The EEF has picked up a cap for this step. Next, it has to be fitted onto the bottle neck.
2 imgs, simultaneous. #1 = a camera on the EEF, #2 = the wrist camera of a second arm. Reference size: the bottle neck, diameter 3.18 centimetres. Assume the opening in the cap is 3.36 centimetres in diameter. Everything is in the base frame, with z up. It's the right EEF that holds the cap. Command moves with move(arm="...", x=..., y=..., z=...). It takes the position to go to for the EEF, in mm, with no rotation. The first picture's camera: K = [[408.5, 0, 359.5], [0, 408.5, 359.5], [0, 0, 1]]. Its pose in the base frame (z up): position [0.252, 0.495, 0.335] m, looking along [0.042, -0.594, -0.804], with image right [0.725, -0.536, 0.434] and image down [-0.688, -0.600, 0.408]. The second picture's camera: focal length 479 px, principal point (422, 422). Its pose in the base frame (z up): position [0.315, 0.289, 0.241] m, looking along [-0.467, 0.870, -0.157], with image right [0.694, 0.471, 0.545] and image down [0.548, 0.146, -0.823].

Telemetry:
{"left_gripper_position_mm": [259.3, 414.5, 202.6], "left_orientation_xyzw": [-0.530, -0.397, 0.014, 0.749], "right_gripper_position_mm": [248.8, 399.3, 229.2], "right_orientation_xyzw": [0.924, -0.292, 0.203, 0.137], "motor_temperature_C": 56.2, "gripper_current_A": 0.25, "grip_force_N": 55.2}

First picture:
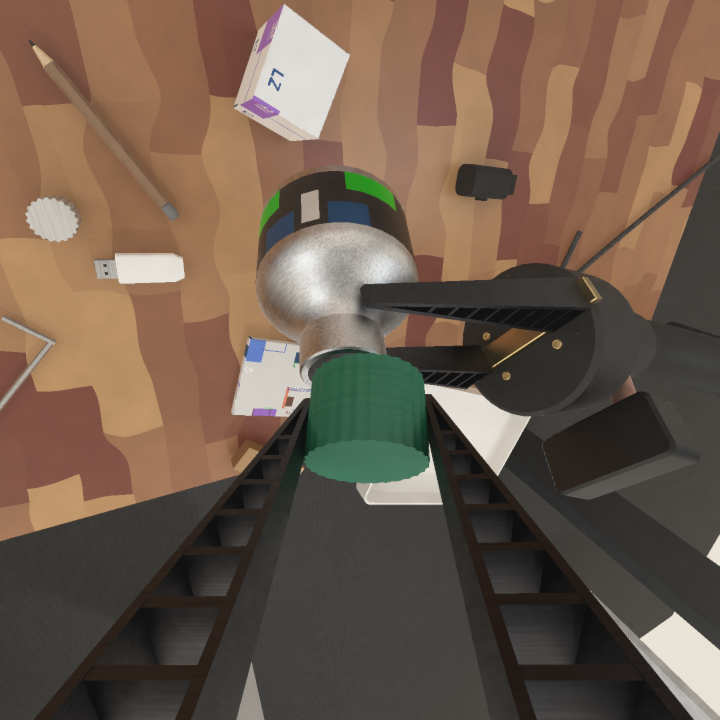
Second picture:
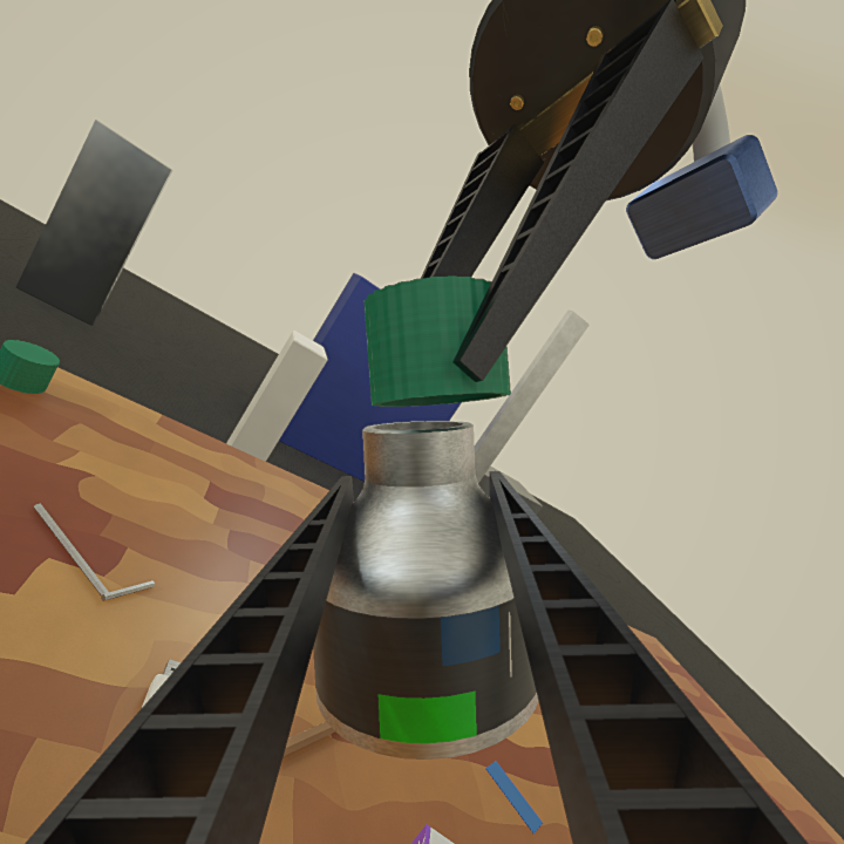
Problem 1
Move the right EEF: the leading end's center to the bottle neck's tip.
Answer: move(arm="right", x=245.6, y=402.2, z=219.2)
